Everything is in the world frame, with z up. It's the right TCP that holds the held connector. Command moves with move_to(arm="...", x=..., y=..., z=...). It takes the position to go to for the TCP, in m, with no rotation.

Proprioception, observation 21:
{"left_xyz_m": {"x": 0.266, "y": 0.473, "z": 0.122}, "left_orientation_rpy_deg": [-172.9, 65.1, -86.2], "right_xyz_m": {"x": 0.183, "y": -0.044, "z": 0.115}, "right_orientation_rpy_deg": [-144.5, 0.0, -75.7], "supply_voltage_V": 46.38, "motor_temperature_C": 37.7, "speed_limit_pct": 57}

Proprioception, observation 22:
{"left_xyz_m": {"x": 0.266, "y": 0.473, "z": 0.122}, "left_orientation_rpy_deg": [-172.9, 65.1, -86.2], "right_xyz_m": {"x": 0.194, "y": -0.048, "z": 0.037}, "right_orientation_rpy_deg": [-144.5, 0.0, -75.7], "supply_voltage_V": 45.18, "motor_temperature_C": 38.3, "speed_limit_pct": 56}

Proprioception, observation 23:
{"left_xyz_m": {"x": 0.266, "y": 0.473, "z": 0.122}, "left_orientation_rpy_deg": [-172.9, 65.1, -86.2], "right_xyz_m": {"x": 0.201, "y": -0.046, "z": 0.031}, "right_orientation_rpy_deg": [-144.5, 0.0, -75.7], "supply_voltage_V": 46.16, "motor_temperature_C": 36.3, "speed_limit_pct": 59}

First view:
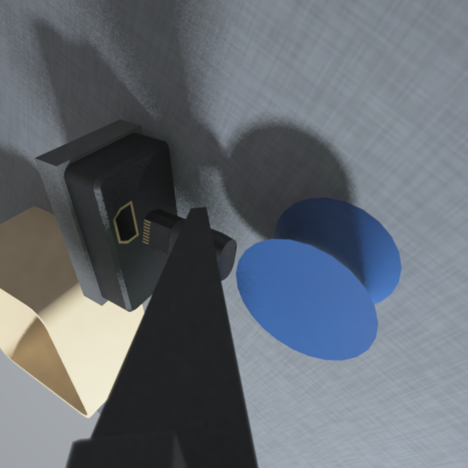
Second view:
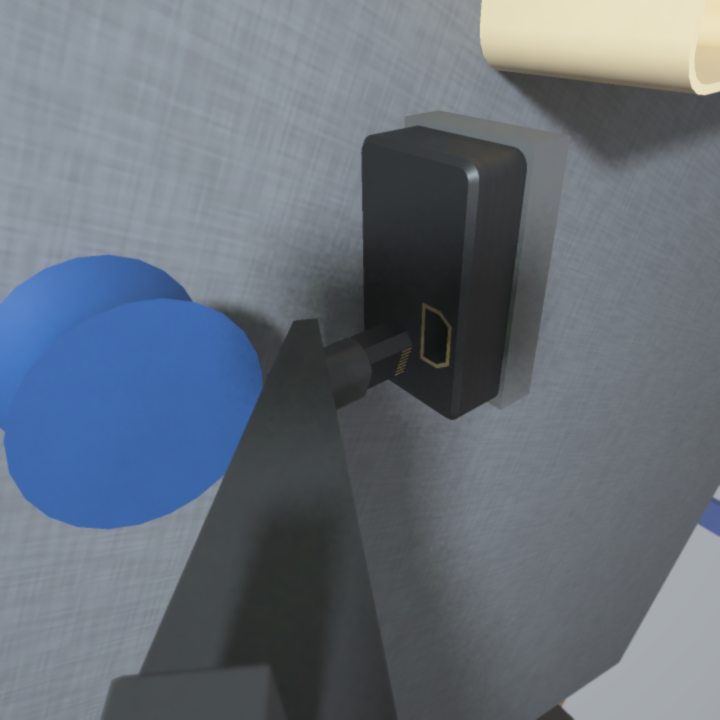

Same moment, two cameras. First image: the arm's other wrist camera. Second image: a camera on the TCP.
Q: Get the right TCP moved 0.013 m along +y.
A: move_to(arm="right", x=0.201, y=-0.033, z=0.031)
